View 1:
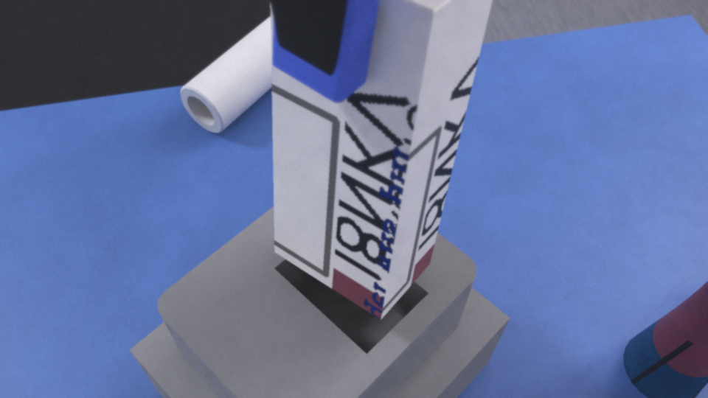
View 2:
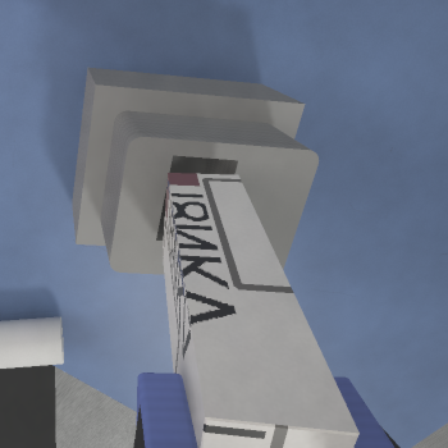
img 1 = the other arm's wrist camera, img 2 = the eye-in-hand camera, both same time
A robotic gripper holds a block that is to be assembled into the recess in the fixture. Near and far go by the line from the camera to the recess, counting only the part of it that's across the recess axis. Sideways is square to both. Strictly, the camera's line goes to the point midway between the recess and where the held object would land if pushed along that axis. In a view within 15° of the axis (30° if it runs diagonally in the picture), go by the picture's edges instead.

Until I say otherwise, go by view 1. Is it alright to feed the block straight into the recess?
Not yet. Swing the block's tail end 3° left and 11° toward the camera, pivoting on its tip. Twist it 8° clockwise, as seen from its tail end. Shift the block 0.0021 m toward the camera. Then push it straight in.
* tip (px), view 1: (352, 258)
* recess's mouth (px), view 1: (350, 280)
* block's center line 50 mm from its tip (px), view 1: (369, 101)
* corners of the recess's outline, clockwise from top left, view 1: (274, 268), (336, 216), (428, 293), (366, 354)
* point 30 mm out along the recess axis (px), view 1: (351, 219)
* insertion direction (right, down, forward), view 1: [-0.01, 0.57, 0.82]
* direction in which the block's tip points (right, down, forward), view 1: [-0.07, 0.72, 0.69]
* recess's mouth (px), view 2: (195, 201)
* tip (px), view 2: (198, 215)
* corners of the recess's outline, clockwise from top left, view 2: (173, 155), (238, 160), (216, 243), (156, 240)
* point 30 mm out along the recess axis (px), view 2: (228, 250)
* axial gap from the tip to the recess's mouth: 0.0082 m
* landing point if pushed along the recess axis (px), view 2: (190, 204)
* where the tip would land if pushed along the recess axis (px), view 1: (352, 273)
